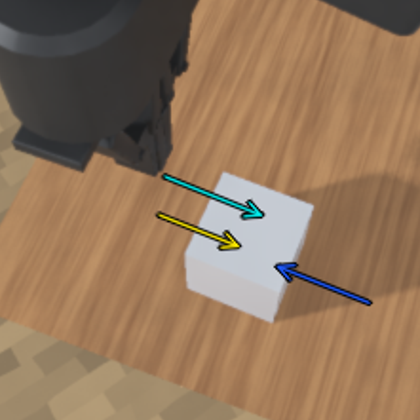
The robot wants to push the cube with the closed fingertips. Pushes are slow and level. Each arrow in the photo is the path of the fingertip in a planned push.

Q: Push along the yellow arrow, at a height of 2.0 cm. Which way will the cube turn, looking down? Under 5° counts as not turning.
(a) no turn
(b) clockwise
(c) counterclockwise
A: a
